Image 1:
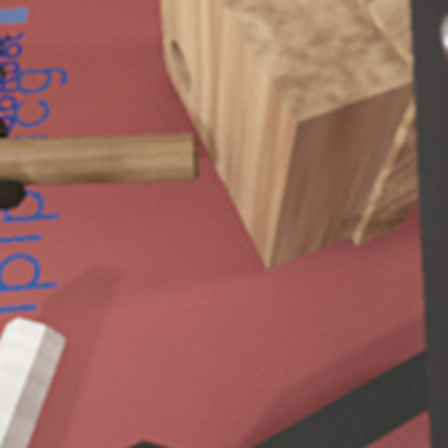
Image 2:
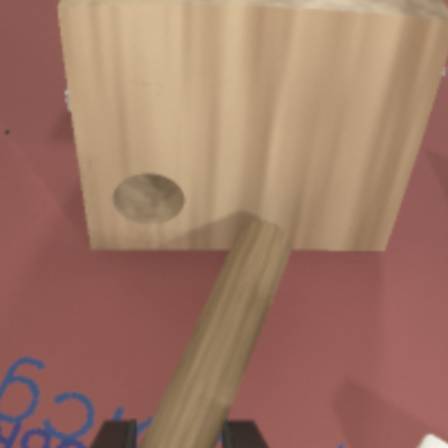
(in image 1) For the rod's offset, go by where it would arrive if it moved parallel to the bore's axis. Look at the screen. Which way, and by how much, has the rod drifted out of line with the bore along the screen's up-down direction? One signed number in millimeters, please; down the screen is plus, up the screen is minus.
+24 mm
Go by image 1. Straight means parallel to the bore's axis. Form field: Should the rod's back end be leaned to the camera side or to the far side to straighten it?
The back end should be leaned 13° to the camera side.
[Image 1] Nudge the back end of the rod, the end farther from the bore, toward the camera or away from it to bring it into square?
Toward the camera
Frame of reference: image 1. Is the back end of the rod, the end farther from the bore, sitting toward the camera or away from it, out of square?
Away from it
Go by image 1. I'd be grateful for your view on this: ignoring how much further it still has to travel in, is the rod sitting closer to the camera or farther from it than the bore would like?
closer
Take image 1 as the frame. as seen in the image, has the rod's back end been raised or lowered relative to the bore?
it's been raised.
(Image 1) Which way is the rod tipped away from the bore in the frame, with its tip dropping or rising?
dropping
